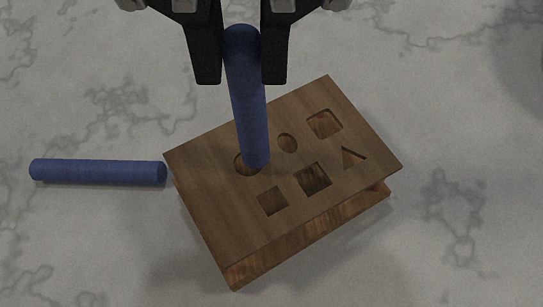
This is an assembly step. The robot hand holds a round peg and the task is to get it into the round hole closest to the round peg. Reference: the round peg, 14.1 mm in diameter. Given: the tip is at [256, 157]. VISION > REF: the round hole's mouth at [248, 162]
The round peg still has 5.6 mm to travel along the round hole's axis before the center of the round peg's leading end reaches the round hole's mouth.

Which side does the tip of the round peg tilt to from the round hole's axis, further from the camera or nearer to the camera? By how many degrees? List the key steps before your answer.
If it were straight, the round peg would be seen about 28° from end-on
It's seen about 30° from end-on
Its rear end leans 30 - 28 = 2° further from the camera, so its tip points nearer to the camera
Answer: 2° nearer

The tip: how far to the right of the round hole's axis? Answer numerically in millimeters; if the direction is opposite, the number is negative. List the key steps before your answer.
Tip at [256, 157], round hole at [248, 162]
Gap along the axis ≈ 5.6 mm
Pushed straight in, it lands at [256, 163]
Its miss has a component of 8.1 px to the right
Scale that way ≈ 1.97 px/mm
Offset = 8.1 / 1.97 = 4.1 mm
Answer: +4.1

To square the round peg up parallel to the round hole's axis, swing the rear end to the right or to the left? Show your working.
Tip at [256, 157]
50 mm back along its center line: [247, 96]
If it were straight, that would be at [252, 98]
The difference has a component of 4.3 px to the left
At about 2.49 px/mm, that's 4.3 / 2.49 = 1.7 mm
Its rear end leans asin(1.7 / 50) = 2° that way, so its tip points to the right
Answer: Right
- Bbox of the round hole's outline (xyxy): [233, 150, 263, 176]
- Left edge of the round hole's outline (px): [233, 164]
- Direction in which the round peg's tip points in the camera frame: [0.04, 0.50, 0.87]
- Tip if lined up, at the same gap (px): [247, 157]
